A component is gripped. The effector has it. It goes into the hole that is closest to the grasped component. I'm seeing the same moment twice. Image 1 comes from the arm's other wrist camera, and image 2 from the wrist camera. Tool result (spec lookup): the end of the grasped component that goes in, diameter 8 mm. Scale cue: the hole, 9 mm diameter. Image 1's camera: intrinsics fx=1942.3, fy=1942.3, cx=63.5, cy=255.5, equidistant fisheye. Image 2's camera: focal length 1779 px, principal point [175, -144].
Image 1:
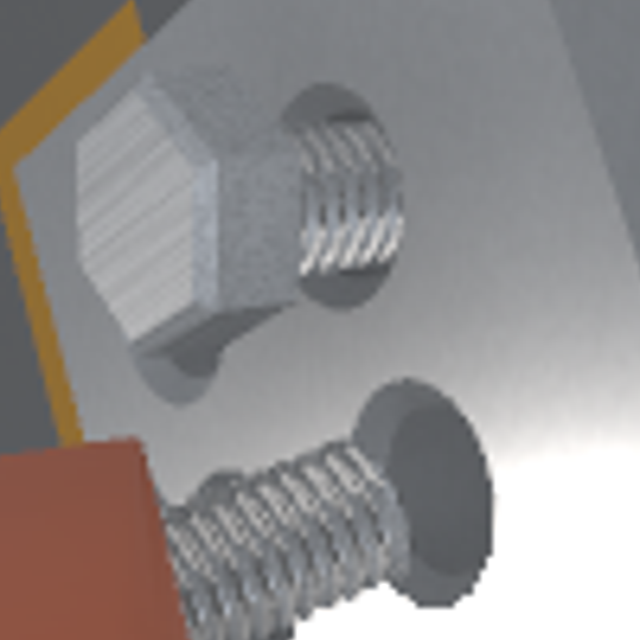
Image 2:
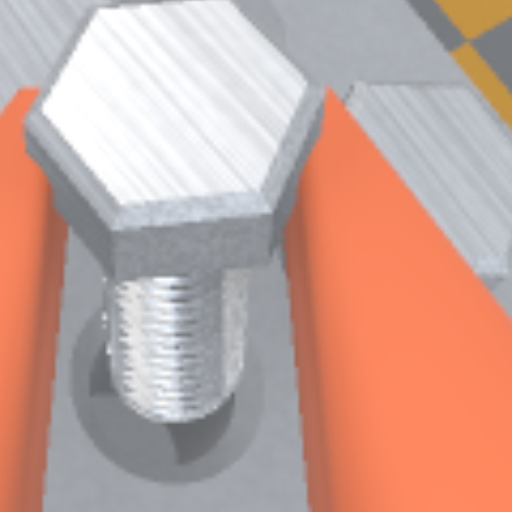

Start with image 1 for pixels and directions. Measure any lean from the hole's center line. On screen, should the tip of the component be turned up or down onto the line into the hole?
down
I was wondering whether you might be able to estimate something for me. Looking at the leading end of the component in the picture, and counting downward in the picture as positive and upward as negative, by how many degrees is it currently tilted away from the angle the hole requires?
-10°
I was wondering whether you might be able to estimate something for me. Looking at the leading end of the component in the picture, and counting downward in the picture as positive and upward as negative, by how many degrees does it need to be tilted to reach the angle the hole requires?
+10°
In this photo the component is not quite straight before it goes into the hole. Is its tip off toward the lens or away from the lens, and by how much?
Toward the lens, 12°
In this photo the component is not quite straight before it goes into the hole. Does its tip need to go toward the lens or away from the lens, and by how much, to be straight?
Away from the lens, 12°
